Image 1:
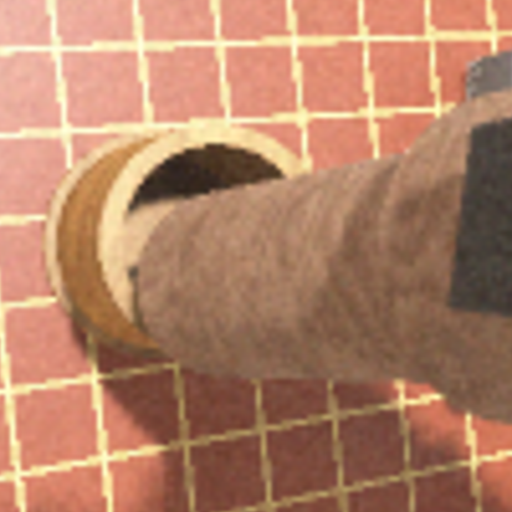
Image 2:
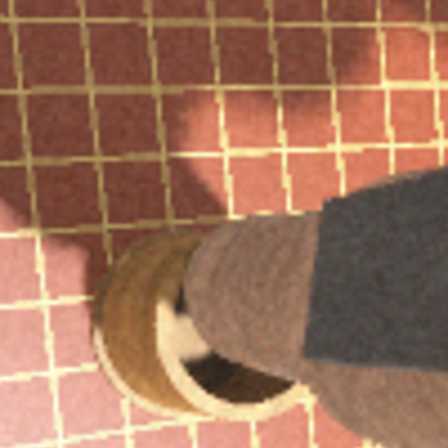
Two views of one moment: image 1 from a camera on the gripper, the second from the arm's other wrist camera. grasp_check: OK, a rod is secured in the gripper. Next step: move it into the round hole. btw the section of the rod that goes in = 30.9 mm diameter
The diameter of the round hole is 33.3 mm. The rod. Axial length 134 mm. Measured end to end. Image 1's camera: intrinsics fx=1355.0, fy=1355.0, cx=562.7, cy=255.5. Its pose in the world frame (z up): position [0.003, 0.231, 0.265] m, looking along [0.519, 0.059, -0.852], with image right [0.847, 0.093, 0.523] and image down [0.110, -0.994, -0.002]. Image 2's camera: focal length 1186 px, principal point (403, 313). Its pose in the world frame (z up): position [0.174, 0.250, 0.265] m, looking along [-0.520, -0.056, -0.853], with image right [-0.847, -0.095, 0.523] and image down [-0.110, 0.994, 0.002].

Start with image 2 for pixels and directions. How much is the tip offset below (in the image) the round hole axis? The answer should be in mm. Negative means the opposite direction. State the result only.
-7.3

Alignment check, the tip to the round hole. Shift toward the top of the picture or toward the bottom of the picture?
Down

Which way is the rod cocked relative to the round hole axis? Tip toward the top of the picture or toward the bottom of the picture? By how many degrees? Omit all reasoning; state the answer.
Up, 3°

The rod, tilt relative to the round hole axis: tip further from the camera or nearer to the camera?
Further

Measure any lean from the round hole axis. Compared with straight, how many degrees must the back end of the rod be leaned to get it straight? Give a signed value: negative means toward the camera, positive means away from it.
+8°
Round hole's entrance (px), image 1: (221, 241)
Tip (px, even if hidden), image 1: (220, 284)
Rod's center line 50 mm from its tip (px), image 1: (376, 271)
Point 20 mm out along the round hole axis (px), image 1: (260, 240)
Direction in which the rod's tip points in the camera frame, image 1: [-0.63, 0.06, 0.77]
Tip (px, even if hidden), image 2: (255, 289)
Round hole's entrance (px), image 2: (248, 325)
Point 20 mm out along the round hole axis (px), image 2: (290, 326)
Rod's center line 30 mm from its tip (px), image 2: (302, 296)
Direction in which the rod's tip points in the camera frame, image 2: [-0.40, -0.06, 0.91]
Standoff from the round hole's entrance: 2.1 mm
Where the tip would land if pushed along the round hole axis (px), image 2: (251, 290)
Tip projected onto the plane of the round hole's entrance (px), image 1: (217, 284)

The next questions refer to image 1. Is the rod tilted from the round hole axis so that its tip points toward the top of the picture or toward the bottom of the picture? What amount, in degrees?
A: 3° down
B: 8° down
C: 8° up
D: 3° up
A

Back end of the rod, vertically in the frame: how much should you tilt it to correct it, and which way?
3°, down

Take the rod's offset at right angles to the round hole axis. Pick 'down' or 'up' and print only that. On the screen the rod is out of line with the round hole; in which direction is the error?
down

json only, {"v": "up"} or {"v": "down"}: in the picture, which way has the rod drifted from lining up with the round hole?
{"v": "down"}
